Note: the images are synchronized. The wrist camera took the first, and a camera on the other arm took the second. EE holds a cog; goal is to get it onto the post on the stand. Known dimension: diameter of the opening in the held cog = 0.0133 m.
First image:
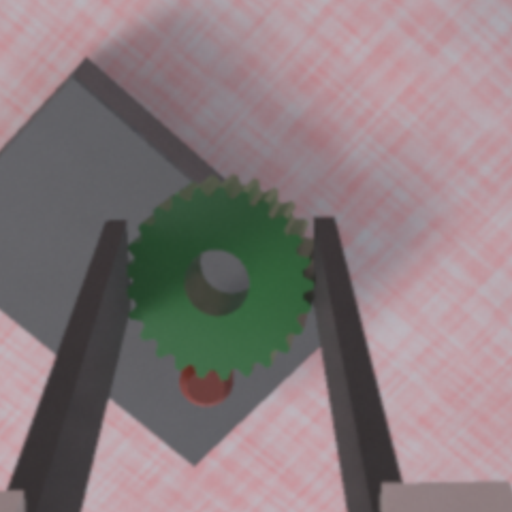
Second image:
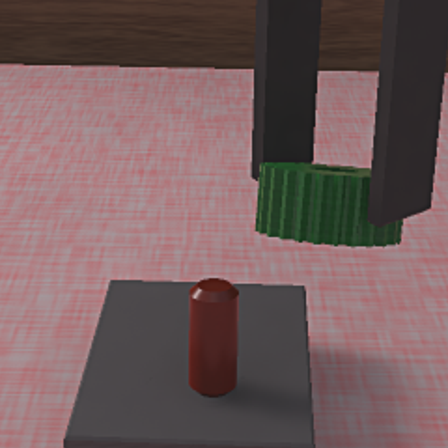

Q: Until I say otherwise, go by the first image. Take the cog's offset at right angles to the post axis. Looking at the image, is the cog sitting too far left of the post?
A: No

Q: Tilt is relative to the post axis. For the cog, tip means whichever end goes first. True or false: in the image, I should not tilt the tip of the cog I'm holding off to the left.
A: False

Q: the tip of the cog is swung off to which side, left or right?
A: right

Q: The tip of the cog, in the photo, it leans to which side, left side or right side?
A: right

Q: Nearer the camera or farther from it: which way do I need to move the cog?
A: Farther from it.

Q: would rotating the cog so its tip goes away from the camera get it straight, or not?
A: no

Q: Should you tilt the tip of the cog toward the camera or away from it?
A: toward
